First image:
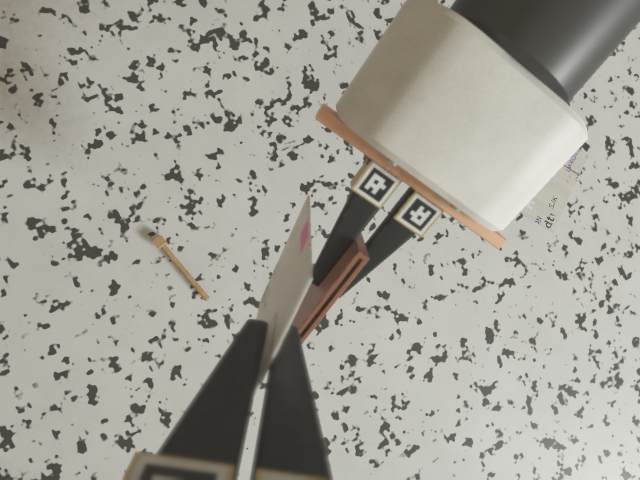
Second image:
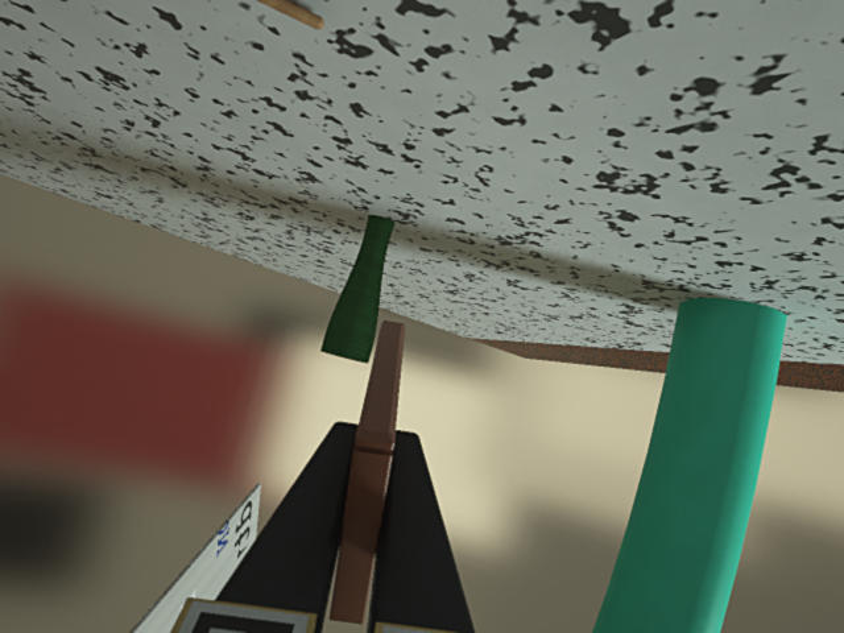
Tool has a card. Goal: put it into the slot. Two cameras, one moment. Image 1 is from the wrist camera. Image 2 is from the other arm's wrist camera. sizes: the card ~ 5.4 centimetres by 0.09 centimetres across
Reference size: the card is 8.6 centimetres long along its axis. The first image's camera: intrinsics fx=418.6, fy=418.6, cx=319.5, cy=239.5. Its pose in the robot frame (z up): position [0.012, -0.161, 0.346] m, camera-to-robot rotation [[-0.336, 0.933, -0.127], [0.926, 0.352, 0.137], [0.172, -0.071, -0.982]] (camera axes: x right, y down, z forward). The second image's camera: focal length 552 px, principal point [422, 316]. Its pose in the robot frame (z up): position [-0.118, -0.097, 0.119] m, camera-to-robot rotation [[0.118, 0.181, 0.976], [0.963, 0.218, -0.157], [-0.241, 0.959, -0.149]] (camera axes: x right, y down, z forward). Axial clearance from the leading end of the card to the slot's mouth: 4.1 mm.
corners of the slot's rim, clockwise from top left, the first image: [359, 258], [362, 260], [297, 343], [294, 341]
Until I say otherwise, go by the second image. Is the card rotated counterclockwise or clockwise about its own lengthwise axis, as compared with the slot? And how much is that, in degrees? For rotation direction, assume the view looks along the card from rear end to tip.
counterclockwise, 10 deg
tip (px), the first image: [284, 250]
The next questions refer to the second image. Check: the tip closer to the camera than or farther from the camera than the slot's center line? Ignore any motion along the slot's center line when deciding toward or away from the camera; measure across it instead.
closer
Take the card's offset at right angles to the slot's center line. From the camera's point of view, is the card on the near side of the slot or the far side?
The near side.
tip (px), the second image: [201, 551]
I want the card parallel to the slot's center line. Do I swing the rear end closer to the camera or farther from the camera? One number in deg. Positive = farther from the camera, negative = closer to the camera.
+2
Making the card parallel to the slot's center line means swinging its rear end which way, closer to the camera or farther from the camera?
farther
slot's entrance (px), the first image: [327, 302]
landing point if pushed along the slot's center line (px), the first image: [284, 246]
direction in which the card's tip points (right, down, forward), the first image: [-0.03, -0.32, 0.95]
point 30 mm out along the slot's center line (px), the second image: [346, 618]
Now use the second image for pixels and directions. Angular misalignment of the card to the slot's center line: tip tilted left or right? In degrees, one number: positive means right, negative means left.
0
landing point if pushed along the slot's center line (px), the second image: [202, 535]
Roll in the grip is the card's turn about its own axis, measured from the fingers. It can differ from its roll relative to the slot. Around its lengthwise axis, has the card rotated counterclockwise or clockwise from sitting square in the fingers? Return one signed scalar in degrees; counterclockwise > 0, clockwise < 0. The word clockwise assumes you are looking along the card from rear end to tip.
-13
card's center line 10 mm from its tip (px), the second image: [198, 590]
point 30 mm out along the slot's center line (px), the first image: [328, 338]
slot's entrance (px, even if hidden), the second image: [362, 517]
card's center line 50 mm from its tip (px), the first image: [276, 302]
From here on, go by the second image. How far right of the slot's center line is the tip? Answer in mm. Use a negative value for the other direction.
-33.8
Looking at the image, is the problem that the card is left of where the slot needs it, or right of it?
It's left of it.
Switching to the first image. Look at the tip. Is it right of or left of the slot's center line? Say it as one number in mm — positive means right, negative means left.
-21.1
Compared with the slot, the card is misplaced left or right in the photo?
Left
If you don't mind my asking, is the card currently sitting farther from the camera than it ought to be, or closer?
closer
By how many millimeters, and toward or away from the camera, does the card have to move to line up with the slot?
27.4 mm away from the camera.
